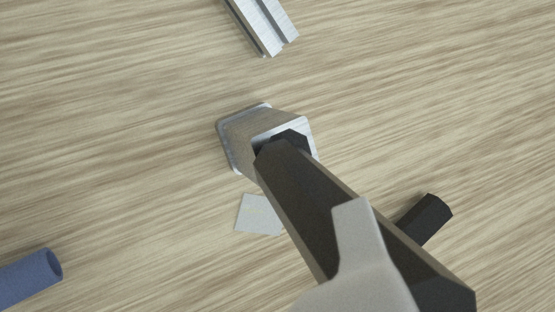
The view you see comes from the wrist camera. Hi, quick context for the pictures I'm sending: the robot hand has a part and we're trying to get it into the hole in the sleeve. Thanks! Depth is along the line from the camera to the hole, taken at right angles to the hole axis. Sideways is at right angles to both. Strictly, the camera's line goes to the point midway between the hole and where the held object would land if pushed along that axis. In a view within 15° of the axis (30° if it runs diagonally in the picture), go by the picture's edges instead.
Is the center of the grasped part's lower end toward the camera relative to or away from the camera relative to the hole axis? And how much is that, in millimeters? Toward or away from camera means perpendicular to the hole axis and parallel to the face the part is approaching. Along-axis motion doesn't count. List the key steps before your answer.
Leading end at (279,165), hole at (287,155)
Gap along the axis ≈ 6.0 mm
Pushed straight in, it lands at (274,162)
Its miss has a component of 8.3 px toward the camera
Scale that way ≈ 1.89 px/mm
Offset = 8.3 / 1.89 = 4.4 mm
So: 4.4 mm toward
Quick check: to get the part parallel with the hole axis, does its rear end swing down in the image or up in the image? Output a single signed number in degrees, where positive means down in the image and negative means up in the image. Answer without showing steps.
-7
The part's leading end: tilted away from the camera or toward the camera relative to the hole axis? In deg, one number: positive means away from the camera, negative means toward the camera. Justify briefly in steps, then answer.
If it were straight, the part would be seen about 28° from end-on
It's seen about 22° from end-on
Its rear end leans 28 - 22 = 6° toward the camera, so its leading end points away from the camera
So: 6
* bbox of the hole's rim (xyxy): [262, 129, 311, 181]
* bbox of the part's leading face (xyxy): [253, 139, 305, 190]
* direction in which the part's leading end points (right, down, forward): [-0.24, -0.27, 0.93]
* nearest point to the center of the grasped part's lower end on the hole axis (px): (293,158)
